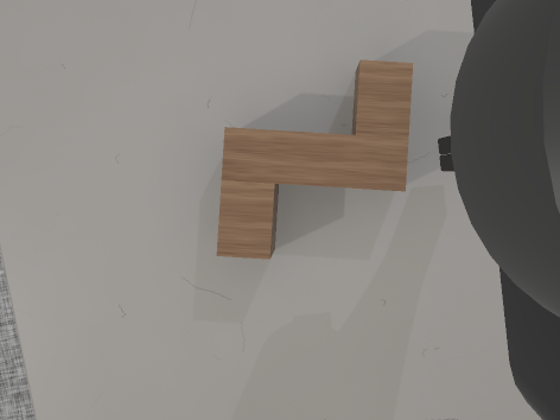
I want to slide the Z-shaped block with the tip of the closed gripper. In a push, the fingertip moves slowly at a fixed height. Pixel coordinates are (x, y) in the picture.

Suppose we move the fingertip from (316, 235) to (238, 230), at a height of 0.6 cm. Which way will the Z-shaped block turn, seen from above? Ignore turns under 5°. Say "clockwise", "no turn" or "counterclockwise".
clockwise
